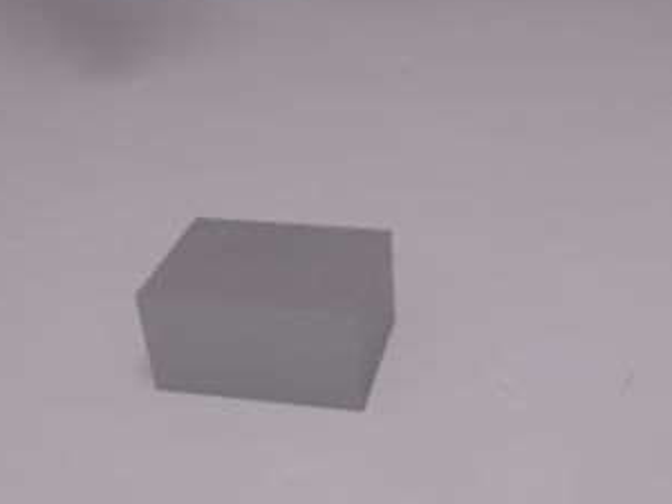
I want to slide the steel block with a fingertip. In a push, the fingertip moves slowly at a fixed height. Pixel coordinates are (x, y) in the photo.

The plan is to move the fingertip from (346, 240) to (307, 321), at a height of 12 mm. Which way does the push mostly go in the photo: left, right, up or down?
down

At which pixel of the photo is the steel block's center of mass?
(275, 309)

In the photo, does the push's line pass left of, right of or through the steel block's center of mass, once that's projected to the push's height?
Right of it

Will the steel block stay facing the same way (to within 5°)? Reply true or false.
false
